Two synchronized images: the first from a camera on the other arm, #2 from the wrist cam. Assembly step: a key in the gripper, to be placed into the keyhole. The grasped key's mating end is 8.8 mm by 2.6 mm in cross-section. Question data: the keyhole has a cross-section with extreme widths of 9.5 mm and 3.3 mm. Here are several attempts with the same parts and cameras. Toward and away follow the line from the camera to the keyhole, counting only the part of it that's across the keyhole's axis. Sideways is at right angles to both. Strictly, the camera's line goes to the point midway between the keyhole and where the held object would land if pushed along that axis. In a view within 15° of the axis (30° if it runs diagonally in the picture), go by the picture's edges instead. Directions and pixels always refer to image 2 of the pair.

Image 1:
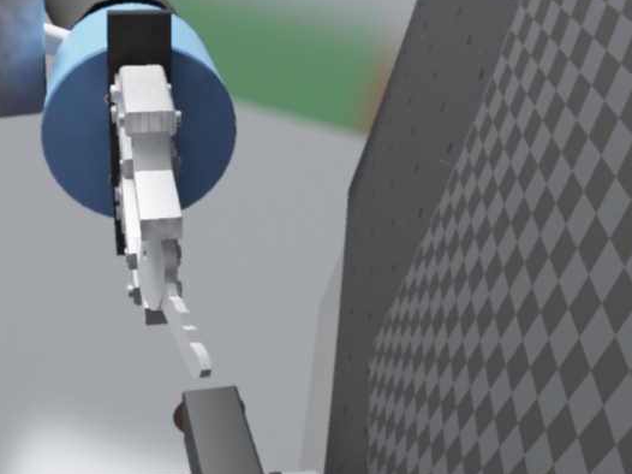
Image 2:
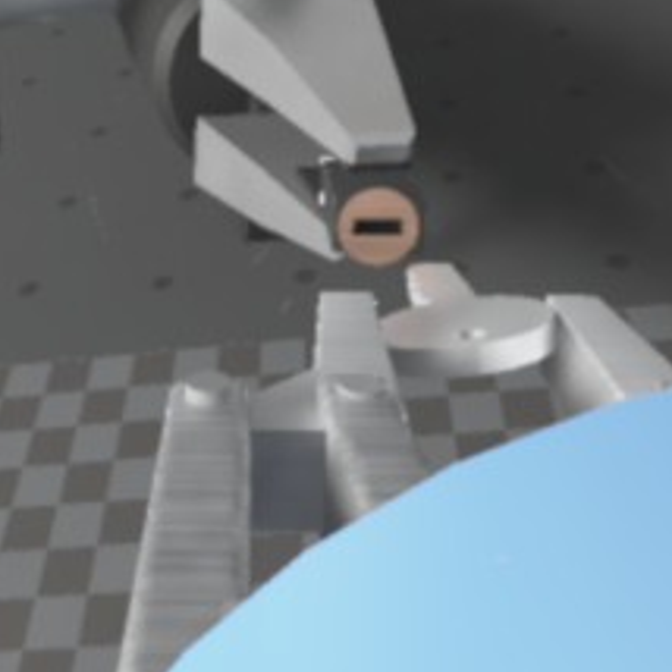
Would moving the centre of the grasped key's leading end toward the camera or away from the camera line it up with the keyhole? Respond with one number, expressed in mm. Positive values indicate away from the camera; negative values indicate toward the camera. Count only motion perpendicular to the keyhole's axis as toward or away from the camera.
-4.3

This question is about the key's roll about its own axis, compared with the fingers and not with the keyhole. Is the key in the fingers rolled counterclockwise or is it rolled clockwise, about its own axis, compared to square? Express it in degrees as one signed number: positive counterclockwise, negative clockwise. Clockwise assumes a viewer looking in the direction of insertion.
11

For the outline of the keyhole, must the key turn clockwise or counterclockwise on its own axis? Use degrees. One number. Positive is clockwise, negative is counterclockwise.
11

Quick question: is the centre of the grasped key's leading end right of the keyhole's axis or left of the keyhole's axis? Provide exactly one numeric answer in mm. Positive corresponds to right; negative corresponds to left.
4.1
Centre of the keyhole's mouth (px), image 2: x=378, y=227

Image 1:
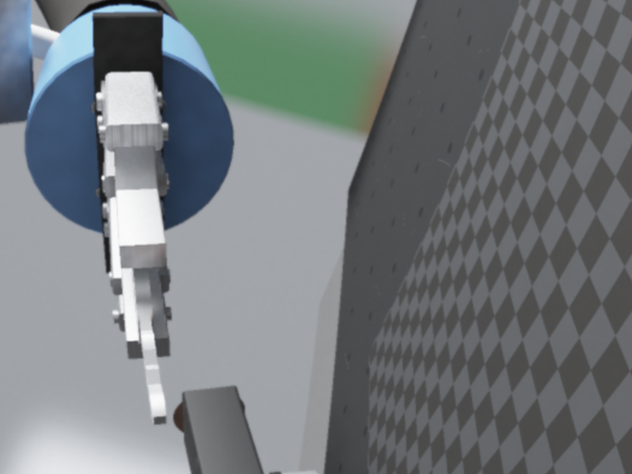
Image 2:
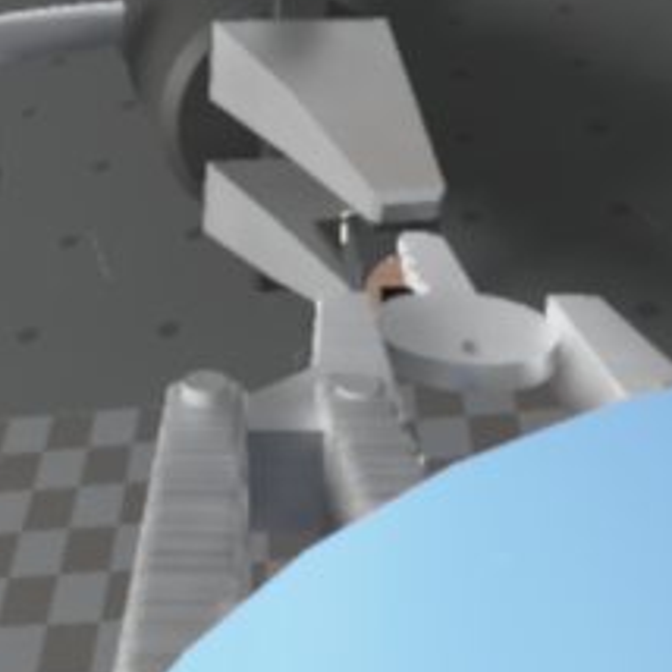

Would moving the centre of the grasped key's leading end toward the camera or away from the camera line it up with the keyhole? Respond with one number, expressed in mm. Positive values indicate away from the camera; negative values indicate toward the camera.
8.9

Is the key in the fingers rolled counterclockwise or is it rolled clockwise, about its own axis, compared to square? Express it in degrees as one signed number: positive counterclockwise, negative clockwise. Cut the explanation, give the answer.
0

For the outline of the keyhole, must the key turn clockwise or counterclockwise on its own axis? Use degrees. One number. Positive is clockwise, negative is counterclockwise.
0

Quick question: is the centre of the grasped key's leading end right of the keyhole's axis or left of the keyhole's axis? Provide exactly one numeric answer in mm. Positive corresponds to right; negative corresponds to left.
4.6
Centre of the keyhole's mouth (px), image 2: x=408, y=295

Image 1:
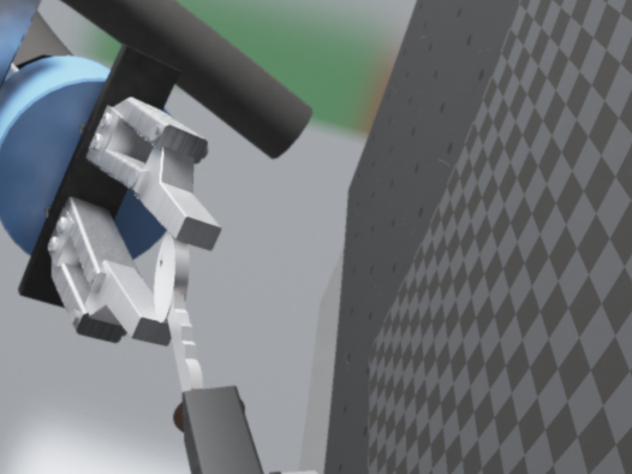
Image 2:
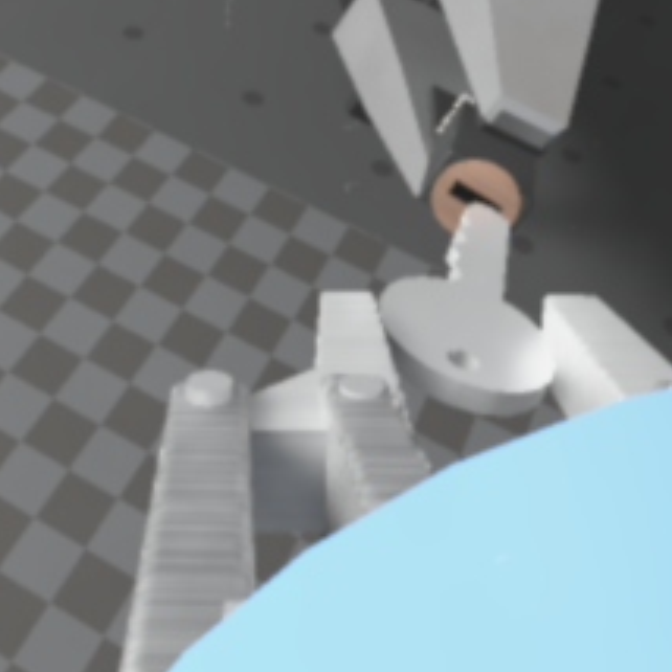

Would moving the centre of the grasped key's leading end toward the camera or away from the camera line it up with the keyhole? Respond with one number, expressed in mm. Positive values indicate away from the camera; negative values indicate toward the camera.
1.2

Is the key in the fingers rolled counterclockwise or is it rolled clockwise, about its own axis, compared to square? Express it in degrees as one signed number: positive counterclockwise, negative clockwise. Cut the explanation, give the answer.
-14

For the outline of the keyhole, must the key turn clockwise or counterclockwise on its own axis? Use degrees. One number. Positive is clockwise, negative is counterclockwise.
13

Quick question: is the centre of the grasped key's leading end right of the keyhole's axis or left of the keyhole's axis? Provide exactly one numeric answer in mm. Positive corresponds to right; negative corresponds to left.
1.2
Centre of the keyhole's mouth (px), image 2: x=475, y=200
